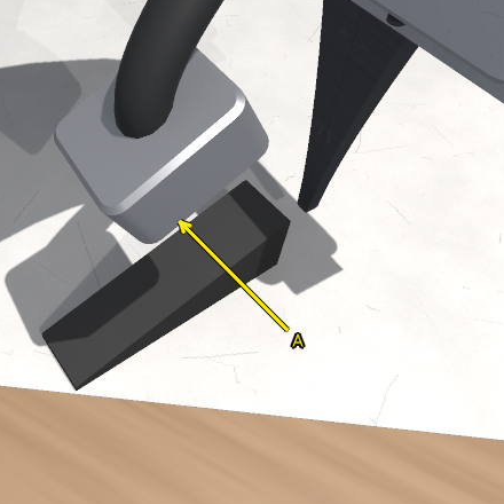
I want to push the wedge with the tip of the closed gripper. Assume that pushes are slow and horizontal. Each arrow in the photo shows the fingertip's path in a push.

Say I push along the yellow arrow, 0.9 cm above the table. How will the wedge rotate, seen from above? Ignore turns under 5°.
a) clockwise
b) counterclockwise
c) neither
b
